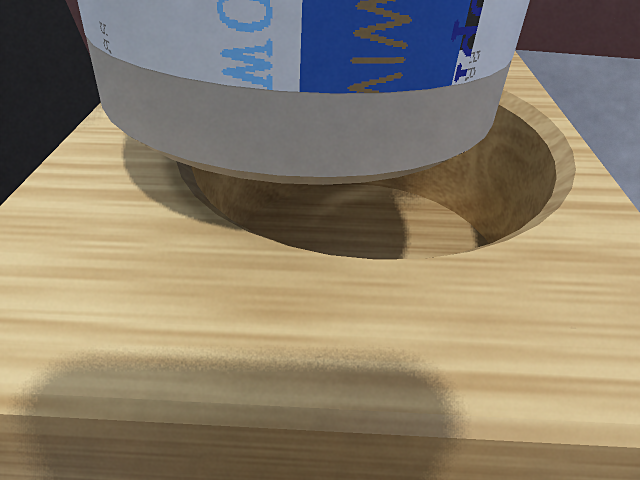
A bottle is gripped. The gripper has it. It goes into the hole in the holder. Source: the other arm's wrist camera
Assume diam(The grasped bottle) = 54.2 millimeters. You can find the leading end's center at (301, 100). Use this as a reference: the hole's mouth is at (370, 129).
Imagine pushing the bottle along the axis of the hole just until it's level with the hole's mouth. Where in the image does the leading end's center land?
(303, 143)

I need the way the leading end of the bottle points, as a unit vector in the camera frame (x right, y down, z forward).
[-0.06, 0.80, 0.59]

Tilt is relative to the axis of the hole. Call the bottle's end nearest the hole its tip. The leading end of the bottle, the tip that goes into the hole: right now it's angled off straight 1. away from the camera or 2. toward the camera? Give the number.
2

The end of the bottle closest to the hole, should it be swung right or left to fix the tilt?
It should be swung right.

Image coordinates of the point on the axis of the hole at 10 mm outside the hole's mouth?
(374, 69)

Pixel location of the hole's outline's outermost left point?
(194, 126)

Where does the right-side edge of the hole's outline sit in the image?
(549, 132)

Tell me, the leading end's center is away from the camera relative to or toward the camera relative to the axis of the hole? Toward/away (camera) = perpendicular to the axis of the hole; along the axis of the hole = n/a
toward

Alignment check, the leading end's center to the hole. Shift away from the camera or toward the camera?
away

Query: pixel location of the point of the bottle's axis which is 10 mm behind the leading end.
(304, 28)
